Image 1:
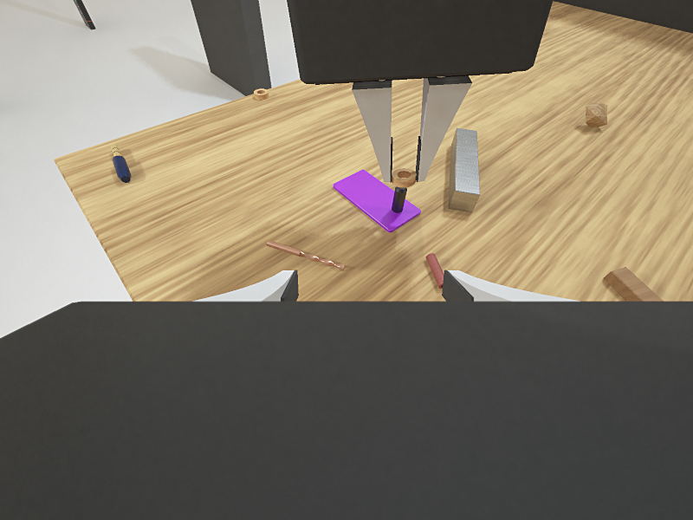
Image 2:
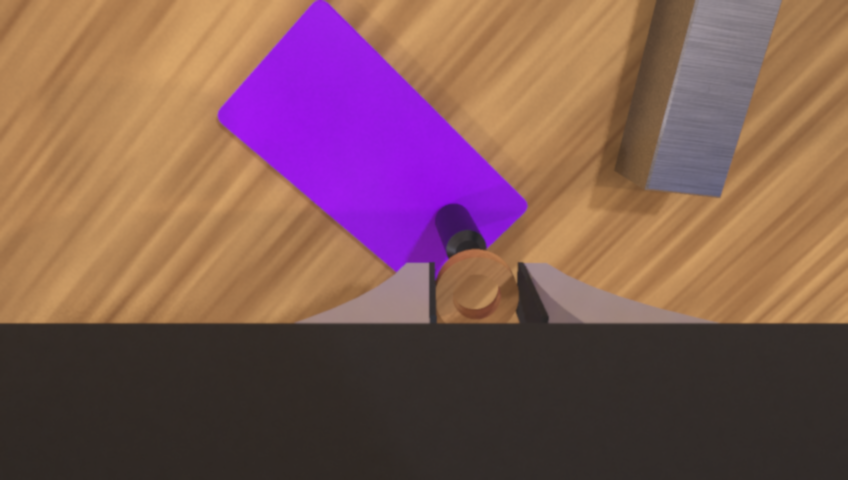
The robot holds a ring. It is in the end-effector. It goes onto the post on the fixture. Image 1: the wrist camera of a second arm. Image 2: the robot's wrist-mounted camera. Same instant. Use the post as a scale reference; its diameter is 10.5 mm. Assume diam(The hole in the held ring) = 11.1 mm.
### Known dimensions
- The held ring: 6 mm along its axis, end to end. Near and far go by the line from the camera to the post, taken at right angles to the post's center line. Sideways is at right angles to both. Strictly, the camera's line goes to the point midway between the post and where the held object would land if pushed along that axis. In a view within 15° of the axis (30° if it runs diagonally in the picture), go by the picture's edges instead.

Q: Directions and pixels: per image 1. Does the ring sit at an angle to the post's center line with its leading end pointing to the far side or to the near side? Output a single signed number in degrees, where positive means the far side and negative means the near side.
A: -4

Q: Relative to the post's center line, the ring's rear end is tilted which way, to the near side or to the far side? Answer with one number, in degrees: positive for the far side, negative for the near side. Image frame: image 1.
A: 4

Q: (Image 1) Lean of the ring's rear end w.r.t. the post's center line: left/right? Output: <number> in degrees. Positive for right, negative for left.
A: -7

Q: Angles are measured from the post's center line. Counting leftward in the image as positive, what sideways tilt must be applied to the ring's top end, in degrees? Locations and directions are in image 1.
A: -7°

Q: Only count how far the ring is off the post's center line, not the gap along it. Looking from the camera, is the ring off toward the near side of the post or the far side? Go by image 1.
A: Near side

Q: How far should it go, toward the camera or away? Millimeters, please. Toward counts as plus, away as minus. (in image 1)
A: -5.0 mm

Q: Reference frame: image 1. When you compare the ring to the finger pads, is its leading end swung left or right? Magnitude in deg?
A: Unclear from this view: somewhere between 20° left and 11° right. A closer look or another angle would help.

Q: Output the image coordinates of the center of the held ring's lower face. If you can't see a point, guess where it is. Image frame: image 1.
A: x=403, y=181

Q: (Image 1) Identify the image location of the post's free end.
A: x=401, y=187

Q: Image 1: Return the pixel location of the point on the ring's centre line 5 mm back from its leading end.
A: x=403, y=175

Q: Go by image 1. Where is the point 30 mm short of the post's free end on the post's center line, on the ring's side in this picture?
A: x=407, y=156

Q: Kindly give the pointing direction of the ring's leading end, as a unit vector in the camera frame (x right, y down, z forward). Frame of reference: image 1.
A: [0.08, 0.69, 0.72]

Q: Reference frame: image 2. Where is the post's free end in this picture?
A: x=467, y=252

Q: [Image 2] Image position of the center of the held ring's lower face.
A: x=474, y=287

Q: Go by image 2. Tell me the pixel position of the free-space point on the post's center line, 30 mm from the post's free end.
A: x=493, y=306

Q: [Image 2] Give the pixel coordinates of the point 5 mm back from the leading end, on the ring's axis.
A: x=476, y=295

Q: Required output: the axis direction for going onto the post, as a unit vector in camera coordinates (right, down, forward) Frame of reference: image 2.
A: [-0.12, -0.35, 0.93]

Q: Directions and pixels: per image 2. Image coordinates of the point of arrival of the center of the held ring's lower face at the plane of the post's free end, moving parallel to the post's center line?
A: x=467, y=270

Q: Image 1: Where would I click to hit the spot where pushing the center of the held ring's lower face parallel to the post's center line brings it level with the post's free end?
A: x=401, y=191
